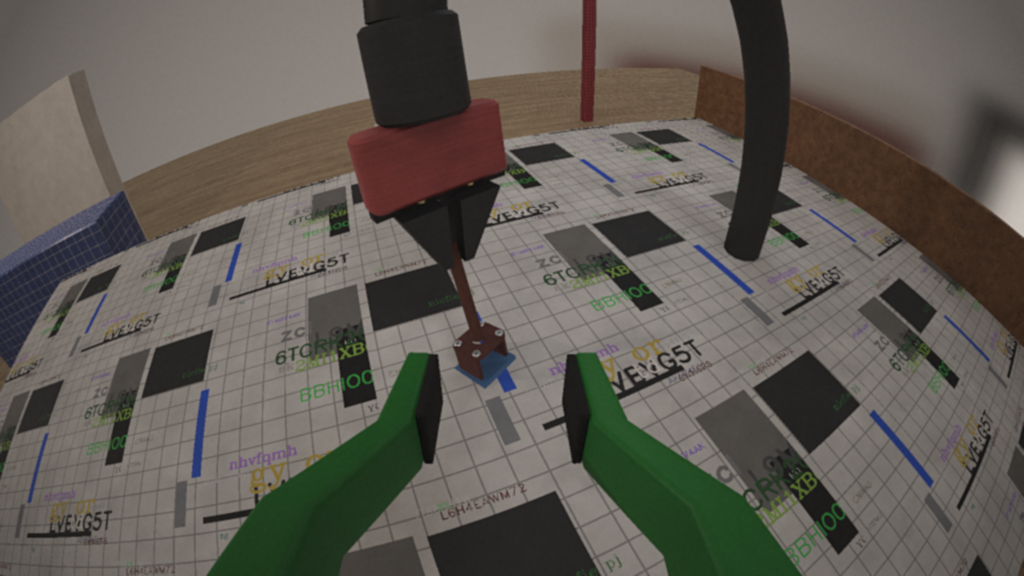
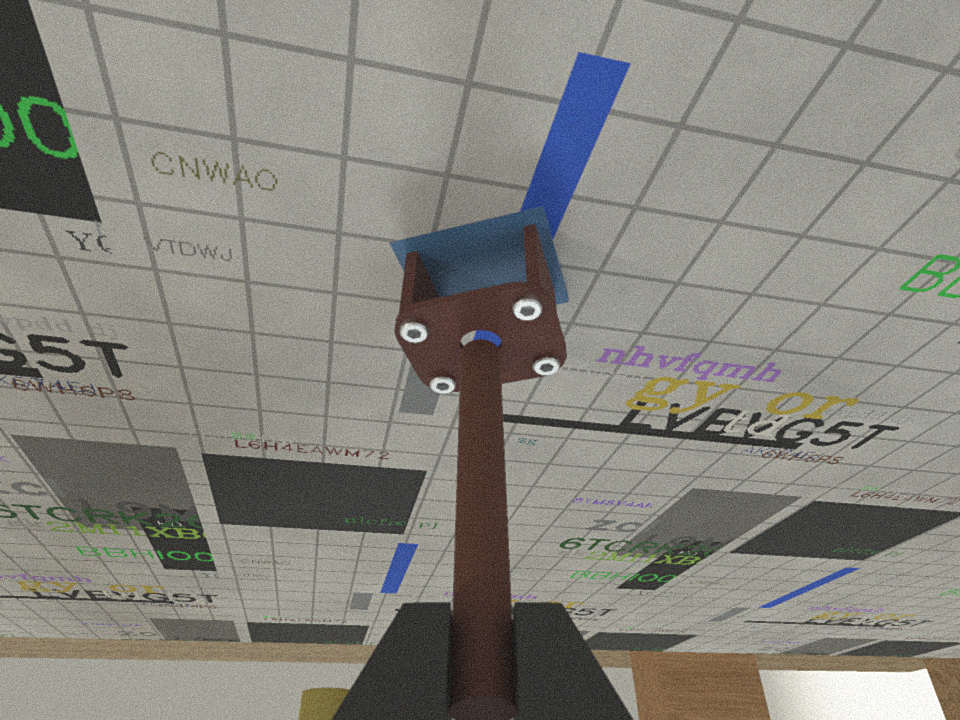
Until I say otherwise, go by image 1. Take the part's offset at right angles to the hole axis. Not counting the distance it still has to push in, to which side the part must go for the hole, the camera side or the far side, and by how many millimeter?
To the far side, 1.2 mm.

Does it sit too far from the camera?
No.

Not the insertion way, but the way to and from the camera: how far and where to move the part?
1.2 mm farther from the camera

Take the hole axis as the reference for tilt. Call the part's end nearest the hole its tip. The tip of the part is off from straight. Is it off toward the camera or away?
toward

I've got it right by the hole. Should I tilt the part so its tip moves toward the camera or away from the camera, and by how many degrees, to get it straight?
Tip away from the camera, 10°

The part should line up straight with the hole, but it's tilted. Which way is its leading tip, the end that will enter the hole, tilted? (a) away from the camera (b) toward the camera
b

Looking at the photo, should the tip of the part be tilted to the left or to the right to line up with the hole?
To the left.
